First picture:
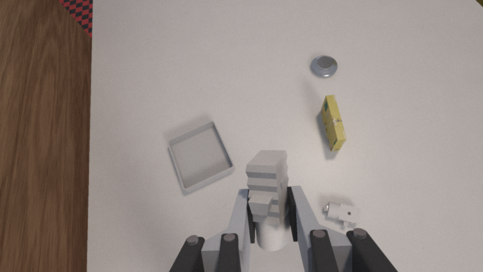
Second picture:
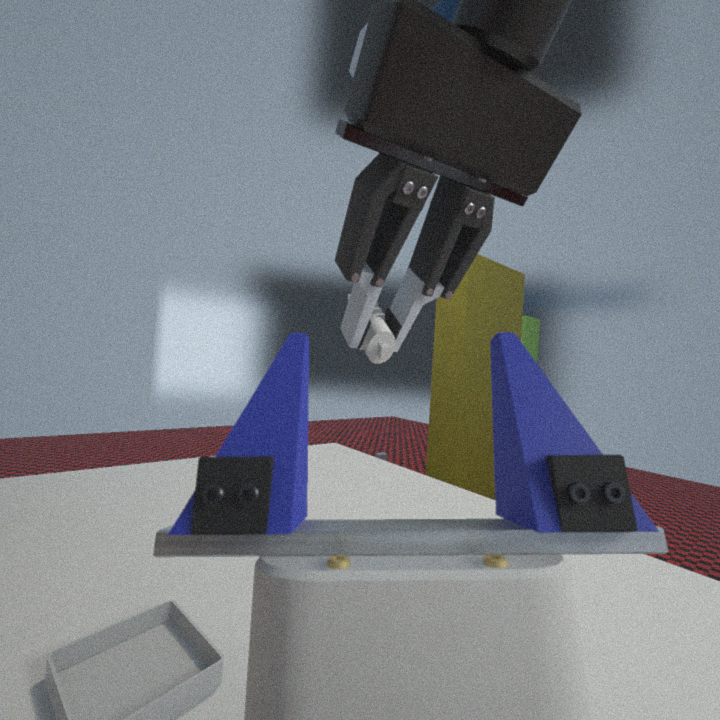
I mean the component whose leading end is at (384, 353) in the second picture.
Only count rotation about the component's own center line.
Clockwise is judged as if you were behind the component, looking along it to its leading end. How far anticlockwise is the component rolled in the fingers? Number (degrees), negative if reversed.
-18
